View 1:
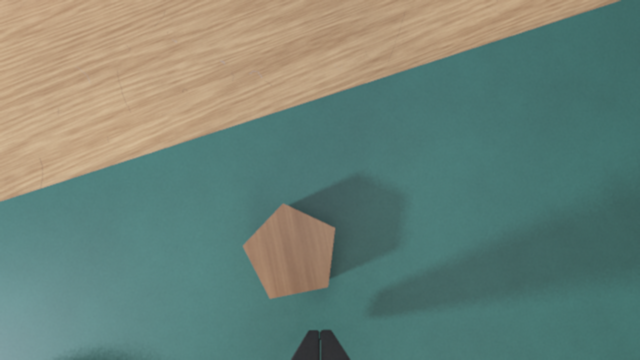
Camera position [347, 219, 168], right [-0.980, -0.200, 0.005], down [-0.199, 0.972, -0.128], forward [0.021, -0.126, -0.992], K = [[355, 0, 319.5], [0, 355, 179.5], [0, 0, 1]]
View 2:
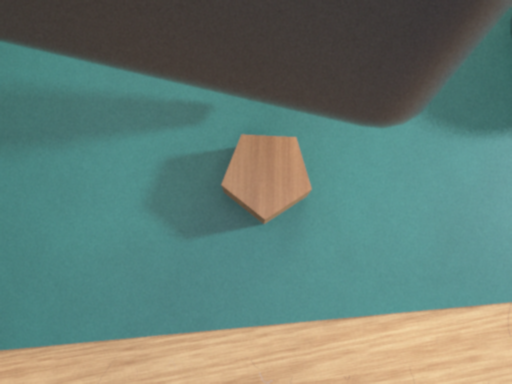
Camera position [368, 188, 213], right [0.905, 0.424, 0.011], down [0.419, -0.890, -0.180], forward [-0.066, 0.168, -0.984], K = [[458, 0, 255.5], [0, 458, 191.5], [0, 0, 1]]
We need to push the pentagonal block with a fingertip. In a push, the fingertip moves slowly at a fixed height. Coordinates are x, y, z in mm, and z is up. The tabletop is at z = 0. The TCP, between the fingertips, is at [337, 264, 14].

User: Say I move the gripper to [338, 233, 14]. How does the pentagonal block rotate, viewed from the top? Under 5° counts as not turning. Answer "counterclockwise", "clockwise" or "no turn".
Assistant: counterclockwise
